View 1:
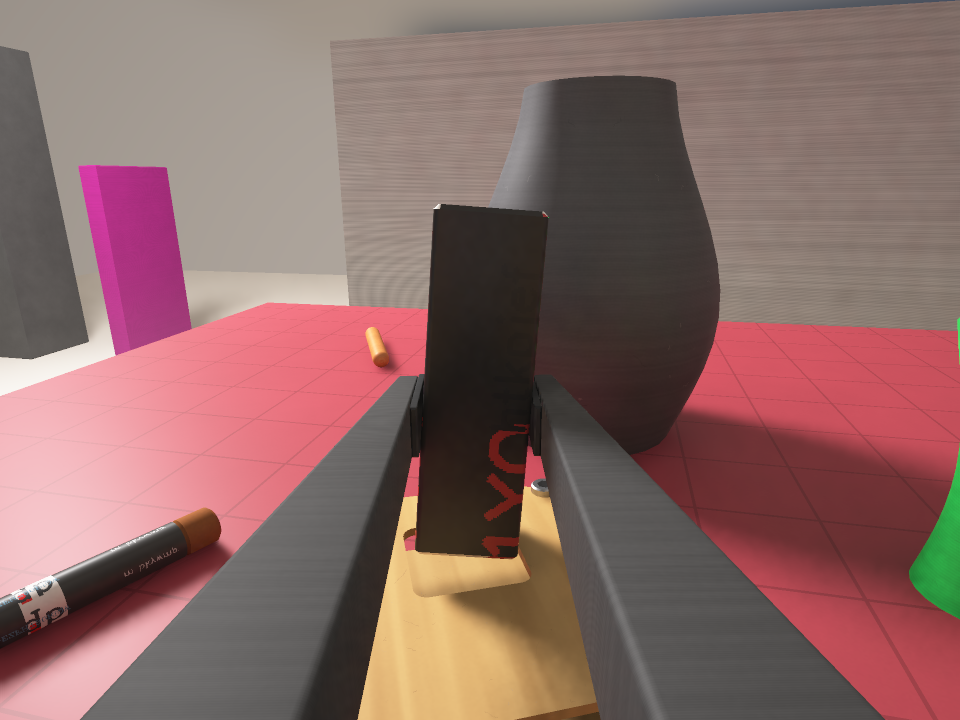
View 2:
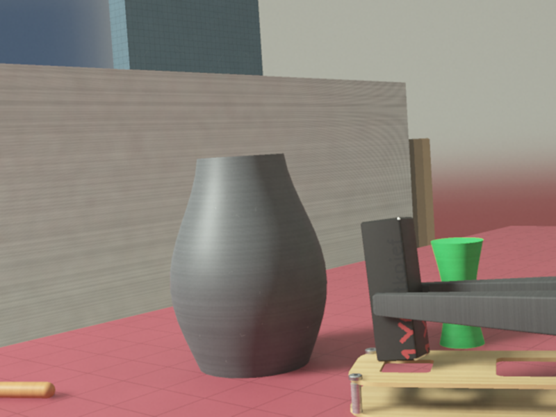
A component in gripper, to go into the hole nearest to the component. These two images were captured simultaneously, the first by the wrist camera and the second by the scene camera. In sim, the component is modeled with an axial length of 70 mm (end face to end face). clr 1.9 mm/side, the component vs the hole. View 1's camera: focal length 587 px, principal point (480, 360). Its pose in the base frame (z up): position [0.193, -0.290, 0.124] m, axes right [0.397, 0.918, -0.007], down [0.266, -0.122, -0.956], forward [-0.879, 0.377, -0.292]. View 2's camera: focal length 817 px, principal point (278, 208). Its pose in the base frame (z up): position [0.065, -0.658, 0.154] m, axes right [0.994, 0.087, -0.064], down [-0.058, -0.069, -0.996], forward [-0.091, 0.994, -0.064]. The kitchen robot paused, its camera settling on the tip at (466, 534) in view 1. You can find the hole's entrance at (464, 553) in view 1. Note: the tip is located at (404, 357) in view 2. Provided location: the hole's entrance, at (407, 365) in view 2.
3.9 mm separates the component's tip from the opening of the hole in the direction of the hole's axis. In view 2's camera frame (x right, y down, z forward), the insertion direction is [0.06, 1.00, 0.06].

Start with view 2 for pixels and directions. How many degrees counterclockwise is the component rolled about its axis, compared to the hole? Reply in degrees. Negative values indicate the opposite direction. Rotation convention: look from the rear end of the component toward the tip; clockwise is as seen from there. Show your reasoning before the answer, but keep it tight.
Across its tip, its midline runs from (386, 358) to (422, 357)
Matched to the hole, that would run from (384, 359) to (423, 356)
So it's rolled about 12° clockwise
=> -12
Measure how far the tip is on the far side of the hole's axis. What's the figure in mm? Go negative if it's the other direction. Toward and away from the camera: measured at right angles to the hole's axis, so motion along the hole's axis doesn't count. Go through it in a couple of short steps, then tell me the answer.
View 2: tip at (404, 357), hole at (407, 365)
View 1: tip at (466, 534), hole at (464, 553)
Let g be the gap along the axis, d the offset away from view 2's camera, and s the offset to the right in view 2
s ≈ -1.3 mm
In view 2 it looks 4.0 mm out along the axis: 0.97 g + 0.26 d = 4.0
In view 1 it looks 0.6 mm across the axis (right is positive): 0.95 d + 0.31 s = 0.6
Solving: g = 3.8 mm, d = 1.1 mm
=> +1.1
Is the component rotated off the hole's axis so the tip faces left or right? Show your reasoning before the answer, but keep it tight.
Tip at (404, 357)
50 mm back along its center line: (391, 259)
If it were straight, that would be at (398, 259)
The difference has a component of 6.8 px left
At about 2.0 px/mm, that's 6.8 / 2.0 = 3.4 mm
Its rear end leans asin(3.4 / 50) = 4° that way, so its tip points right
=> right
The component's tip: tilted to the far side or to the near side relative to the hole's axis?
near side
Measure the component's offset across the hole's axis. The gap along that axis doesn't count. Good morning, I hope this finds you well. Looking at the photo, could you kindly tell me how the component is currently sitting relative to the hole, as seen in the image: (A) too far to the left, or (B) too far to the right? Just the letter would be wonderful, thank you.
A
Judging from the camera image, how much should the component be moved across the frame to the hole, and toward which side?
1.3 mm toward the right
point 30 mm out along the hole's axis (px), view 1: (461, 429)
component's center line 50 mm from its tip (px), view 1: (482, 311)
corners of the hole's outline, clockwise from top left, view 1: (401, 529), (503, 516), (535, 580), (414, 599)
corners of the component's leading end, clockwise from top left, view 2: (379, 361), (392, 355), (428, 353), (416, 360)
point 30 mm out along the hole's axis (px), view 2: (403, 307)
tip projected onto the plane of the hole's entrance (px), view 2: (404, 365)
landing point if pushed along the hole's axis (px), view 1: (466, 549)
